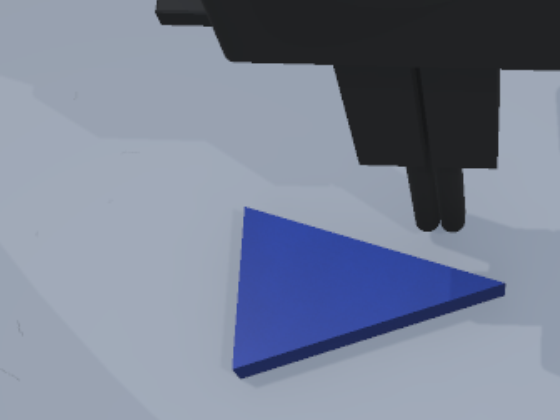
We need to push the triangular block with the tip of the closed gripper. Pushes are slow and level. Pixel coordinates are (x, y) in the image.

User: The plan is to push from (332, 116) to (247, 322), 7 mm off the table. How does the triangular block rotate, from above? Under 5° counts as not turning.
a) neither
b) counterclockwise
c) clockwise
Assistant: b
